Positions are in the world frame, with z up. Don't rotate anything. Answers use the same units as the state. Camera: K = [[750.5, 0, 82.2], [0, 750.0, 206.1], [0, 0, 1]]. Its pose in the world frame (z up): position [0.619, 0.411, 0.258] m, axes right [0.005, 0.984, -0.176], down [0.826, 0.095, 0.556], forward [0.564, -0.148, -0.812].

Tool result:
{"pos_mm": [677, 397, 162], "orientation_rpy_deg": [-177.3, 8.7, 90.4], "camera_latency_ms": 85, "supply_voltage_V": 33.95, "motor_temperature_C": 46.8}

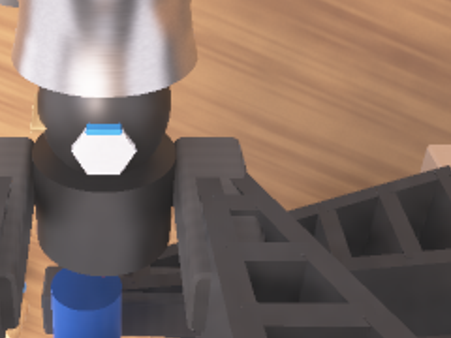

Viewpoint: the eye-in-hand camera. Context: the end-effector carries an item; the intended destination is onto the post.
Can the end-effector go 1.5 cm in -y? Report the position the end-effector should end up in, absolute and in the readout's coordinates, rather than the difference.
[677, 382, 162]
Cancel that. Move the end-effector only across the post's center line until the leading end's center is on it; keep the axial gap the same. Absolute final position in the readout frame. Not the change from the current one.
[677, 394, 163]
